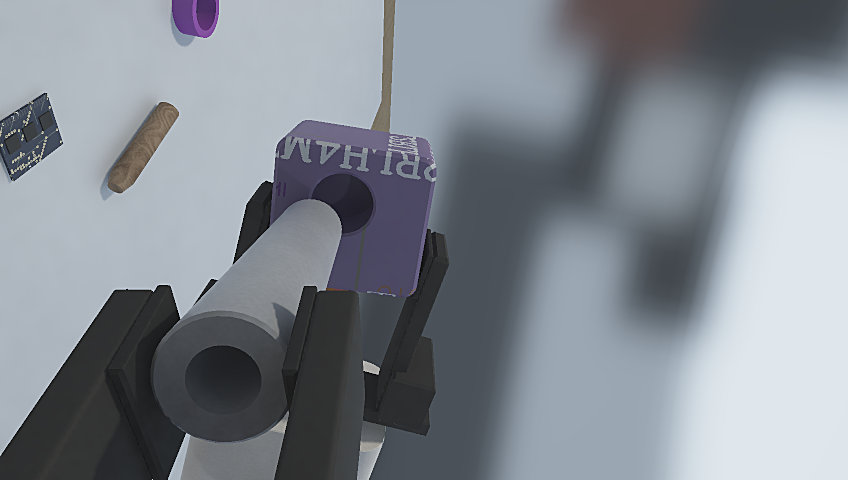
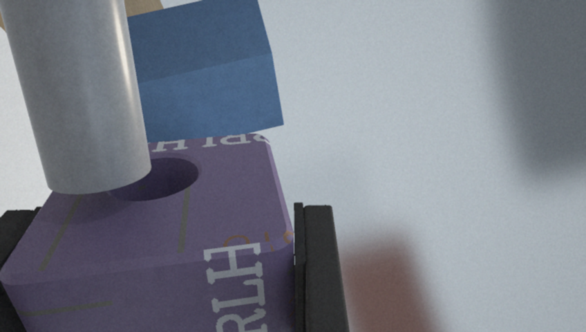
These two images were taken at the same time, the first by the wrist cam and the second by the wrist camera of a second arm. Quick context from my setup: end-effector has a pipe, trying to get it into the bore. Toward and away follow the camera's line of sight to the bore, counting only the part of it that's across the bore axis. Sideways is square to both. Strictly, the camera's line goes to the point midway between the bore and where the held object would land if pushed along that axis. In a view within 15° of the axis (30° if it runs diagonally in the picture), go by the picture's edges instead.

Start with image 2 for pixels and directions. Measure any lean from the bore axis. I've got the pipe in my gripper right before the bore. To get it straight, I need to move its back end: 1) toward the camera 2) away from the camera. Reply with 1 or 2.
1
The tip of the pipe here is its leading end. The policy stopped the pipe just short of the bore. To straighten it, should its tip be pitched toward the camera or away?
Its tip should be pitched away from the camera.
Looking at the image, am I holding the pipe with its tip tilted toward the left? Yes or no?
Yes
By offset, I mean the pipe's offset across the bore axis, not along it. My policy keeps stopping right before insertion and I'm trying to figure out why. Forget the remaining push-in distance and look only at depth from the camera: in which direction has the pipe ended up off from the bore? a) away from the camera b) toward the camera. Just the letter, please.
b
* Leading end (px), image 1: (310, 229)
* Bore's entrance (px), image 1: (342, 204)
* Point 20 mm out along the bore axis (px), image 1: (334, 225)
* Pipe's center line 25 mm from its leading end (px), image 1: (300, 248)
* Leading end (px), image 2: (101, 173)
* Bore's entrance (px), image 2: (154, 174)
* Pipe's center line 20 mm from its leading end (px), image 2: (79, 70)
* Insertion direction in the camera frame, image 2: [0.03, 0.87, 0.49]
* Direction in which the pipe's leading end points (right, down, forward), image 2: [0.03, 0.93, 0.36]
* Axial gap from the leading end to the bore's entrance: 5.5 mm
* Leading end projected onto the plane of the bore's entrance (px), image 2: (108, 197)
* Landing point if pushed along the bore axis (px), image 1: (313, 224)
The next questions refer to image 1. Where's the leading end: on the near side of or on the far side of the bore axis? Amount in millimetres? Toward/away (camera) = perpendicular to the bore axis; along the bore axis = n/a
9.4 mm to the far side
